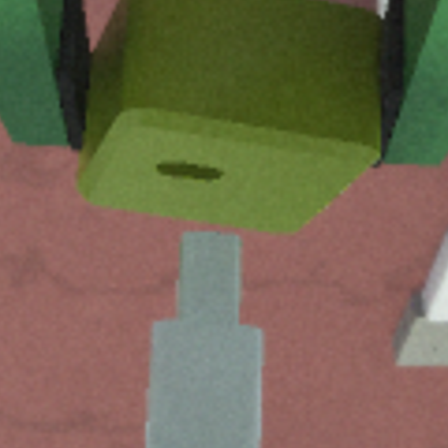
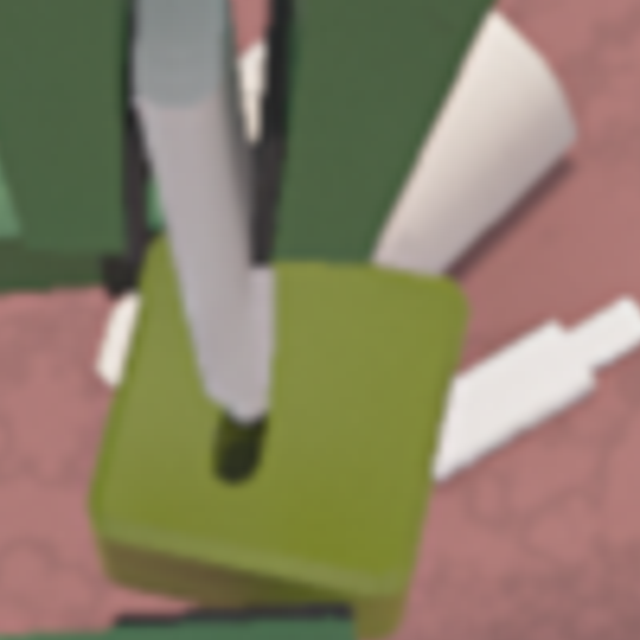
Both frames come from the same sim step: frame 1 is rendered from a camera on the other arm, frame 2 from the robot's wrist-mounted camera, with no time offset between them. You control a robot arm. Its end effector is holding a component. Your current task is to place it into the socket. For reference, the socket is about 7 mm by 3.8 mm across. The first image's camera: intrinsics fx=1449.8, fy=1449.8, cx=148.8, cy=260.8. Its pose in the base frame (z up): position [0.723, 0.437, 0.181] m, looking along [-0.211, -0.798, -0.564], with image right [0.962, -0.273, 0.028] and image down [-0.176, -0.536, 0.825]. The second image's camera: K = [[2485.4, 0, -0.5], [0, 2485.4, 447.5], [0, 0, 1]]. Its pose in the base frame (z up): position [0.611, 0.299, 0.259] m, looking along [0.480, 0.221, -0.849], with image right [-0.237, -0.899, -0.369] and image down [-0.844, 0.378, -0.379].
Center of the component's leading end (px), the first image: (211, 237)
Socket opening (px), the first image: (189, 171)
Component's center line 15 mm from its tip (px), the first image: (205, 381)
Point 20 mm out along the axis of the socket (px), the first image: (177, 364)
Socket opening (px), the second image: (239, 441)
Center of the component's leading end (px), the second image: (247, 380)
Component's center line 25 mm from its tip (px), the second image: (222, 245)
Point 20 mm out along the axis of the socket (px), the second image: (237, 350)
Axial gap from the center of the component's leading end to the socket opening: 7 mm
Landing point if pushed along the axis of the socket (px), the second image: (248, 409)
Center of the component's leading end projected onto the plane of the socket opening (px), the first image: (214, 176)
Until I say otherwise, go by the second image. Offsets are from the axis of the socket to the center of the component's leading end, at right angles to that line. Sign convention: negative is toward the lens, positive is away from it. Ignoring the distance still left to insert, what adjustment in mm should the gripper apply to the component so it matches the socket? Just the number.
-3
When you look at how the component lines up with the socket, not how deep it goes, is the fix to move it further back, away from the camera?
No
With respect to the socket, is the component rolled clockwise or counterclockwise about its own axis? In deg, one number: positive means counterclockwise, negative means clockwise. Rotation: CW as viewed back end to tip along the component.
10
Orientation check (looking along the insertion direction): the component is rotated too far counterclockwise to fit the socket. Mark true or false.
True
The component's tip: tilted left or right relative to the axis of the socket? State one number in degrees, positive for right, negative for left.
3
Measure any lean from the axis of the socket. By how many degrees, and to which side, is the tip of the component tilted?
3° to the right
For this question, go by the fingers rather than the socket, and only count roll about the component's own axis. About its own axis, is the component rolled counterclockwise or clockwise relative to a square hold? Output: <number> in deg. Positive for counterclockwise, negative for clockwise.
0
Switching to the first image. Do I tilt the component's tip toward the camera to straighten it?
Yes.
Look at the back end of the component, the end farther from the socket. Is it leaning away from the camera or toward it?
Toward it
